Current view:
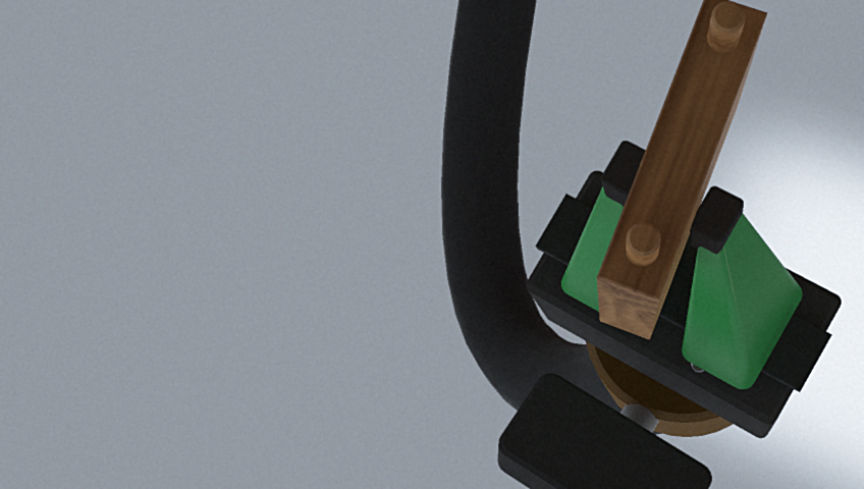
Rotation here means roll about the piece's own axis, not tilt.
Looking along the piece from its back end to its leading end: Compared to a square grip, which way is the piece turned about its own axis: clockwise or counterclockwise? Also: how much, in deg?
clockwise, 9 deg
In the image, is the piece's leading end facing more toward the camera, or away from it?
toward
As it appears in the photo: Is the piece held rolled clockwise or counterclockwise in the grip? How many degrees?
counterclockwise, 9 deg
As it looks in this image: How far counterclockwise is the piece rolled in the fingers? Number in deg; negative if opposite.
9
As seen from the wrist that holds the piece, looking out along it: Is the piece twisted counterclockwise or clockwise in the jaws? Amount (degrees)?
clockwise, 9 deg
